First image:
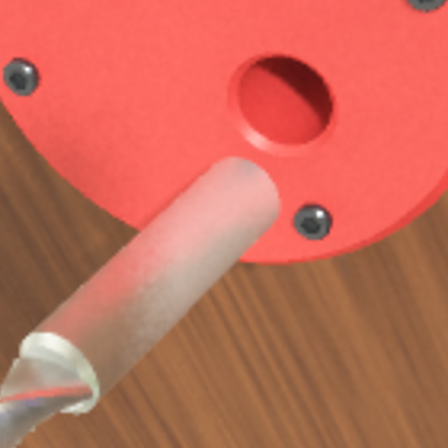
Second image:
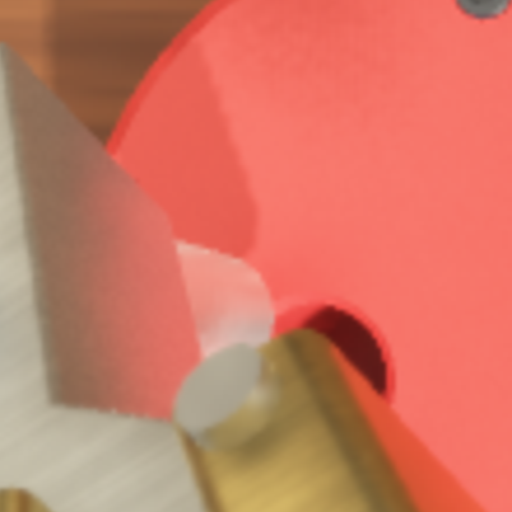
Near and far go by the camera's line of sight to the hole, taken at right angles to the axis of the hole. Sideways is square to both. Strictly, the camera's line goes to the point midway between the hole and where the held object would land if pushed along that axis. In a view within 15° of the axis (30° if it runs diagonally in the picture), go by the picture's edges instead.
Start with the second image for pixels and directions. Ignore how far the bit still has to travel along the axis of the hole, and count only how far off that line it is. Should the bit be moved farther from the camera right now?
No
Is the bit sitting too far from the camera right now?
Yes
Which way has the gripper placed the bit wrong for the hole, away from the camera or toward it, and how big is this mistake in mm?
Away from the camera, 5.3 mm.
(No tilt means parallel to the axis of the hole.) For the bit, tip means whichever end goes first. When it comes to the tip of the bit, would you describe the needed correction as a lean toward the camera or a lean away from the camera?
Toward
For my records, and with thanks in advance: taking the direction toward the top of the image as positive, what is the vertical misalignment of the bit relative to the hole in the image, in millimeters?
+7.3 mm
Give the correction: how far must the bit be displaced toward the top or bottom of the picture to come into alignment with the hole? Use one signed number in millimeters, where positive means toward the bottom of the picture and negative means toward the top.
+7.3 mm
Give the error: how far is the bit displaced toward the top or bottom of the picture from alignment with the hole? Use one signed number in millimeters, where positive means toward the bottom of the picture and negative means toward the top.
-7.3 mm
